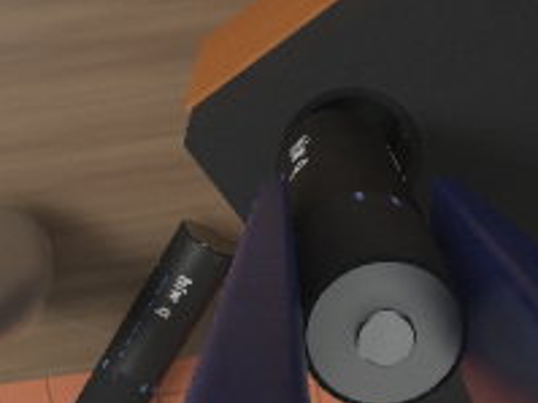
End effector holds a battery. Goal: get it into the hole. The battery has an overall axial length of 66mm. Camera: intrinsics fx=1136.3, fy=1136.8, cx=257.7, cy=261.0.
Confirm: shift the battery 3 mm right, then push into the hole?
No. Swing the battery's back end 2° toward the top of the picture, pivoting on its tip. Then make that move, and guide it straight in.

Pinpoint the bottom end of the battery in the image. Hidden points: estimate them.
(333, 165)

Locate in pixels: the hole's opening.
(351, 158)

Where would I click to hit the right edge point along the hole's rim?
(412, 158)

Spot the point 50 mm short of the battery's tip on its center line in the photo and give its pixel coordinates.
(368, 282)

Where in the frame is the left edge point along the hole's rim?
(290, 158)

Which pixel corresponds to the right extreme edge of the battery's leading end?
(390, 164)

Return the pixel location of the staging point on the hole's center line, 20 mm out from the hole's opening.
(362, 190)

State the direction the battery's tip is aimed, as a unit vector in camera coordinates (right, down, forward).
[-0.02, -0.35, 0.93]

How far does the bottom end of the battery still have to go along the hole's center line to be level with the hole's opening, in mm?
Unclear when looking along the axis: roughly 0 to 18 mm. A side view would settle it.
